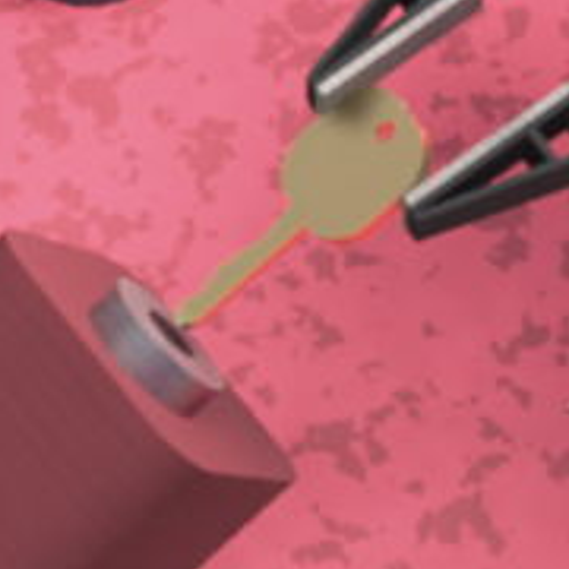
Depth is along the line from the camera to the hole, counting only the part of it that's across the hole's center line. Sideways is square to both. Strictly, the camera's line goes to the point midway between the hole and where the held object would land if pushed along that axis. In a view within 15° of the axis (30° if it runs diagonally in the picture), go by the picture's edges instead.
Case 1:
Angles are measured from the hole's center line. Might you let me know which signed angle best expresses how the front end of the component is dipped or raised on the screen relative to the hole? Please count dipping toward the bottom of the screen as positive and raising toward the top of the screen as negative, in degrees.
-3°
